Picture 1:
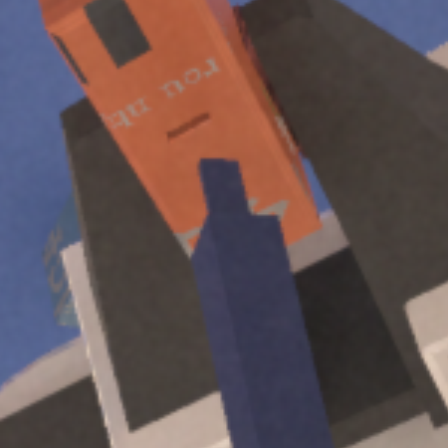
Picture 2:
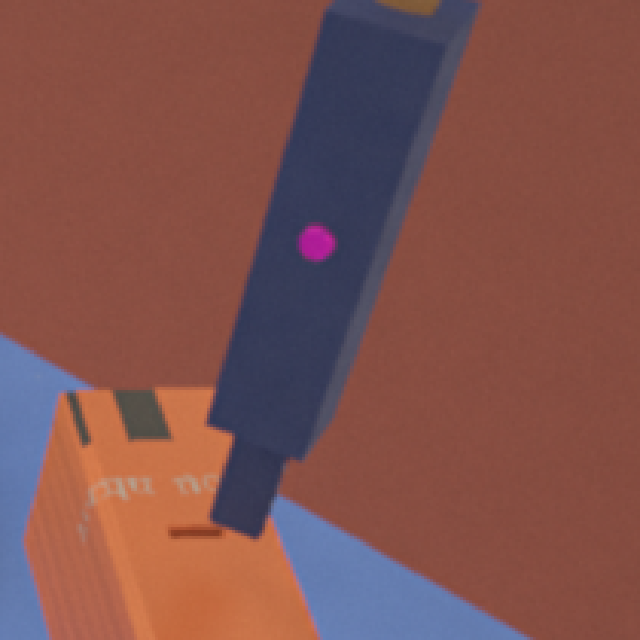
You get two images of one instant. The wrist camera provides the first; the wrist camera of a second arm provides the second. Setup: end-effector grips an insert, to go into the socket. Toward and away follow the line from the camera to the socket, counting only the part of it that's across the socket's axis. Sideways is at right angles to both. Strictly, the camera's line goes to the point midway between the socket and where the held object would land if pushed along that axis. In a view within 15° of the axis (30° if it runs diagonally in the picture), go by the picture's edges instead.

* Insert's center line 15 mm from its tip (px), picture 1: (245, 286)
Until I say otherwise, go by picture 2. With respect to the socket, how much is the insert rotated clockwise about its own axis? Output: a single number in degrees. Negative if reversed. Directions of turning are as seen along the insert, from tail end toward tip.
38.7
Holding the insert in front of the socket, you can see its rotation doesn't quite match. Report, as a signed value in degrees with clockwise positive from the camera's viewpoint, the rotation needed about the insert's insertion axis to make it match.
-38.7 degrees
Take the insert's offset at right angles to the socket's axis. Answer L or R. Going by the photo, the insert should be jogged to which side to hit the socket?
L
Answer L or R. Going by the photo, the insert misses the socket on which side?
R
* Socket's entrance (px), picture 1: (188, 127)
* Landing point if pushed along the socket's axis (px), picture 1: (211, 140)
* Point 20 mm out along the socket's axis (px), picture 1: (234, 289)
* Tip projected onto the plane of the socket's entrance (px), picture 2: (223, 558)
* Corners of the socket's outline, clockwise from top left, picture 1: (166, 135), (207, 112), (211, 119), (171, 141)
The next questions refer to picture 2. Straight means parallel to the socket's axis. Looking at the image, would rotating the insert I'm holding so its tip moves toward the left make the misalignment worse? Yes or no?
No
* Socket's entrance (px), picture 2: (198, 531)
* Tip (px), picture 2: (234, 529)
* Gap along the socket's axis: 2.7 mm
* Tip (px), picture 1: (217, 161)
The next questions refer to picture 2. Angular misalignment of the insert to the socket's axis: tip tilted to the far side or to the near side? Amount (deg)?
Far side, 1.3°
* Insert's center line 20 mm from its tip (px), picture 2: (317, 272)
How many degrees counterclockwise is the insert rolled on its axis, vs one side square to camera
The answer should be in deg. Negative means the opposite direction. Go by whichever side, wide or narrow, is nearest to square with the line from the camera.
-12.1
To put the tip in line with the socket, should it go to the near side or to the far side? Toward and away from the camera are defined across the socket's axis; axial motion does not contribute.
Far side
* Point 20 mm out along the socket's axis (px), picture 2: (285, 283)
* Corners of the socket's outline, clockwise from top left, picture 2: (168, 527), (224, 526), (227, 535), (171, 536)
